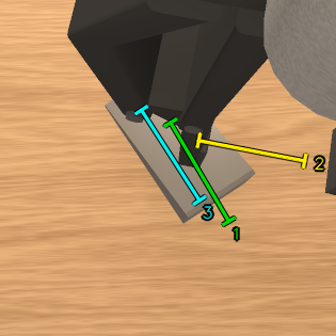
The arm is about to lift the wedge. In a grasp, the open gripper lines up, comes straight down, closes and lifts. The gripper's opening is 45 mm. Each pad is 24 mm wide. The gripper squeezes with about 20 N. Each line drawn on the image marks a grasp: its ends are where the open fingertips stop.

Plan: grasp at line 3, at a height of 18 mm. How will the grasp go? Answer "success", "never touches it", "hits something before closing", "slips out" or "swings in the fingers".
hits something before closing
